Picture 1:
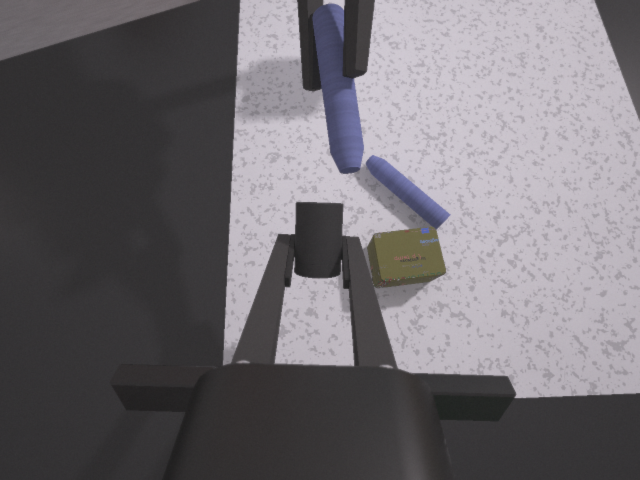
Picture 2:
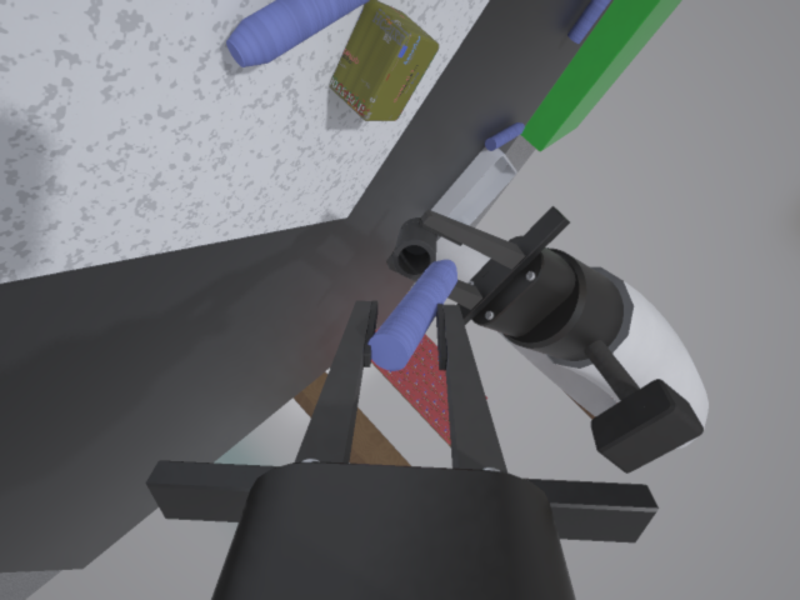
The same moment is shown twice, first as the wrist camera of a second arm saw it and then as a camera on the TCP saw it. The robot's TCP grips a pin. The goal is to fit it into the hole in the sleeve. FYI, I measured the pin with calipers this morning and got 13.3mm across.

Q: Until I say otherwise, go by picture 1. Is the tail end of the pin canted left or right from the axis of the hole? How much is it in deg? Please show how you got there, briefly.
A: Tip at (349, 170)
50 mm back along its center line: (333, 51)
If it were straight, that would be at (355, 32)
The difference has a component of 21.3 px left
At about 2.59 px/mm, that's 21.3 / 2.59 = 8.2 mm
Its tail end leans asin(8.2 / 50) = 9° that way, so its tip points right
Answer: left, 9 degrees
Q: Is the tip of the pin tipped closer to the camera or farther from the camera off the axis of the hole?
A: closer
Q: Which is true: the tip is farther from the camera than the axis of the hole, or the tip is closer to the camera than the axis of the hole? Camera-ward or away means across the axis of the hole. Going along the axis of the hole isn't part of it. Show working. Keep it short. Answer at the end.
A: Picture 1: tip at (349, 170), hole at (319, 202)
Picture 2: tip at (447, 267), hole at (414, 260)
Let g be the gap along the axis, d the offset away from picture 1's camera, and s the offset to the right in picture 1
s ≈ 11.7 mm
In picture 1 it looks 12.8 mm out along the axis: 1.0 g + 0.02 d = 12.8
In picture 2 it looks 14.6 mm across the axis (right is positive): -0.85 d + 0.52 s = 14.6
Solving: g = 13.0 mm, d = -10.0 mm
Answer: closer
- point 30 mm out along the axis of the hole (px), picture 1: (322, 129)
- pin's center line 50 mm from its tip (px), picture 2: (405, 327)
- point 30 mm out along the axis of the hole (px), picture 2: (409, 291)
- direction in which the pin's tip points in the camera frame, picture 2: [0.37, -0.46, 0.81]
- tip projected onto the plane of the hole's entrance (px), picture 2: (447, 255)
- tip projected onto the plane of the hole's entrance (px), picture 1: (348, 204)
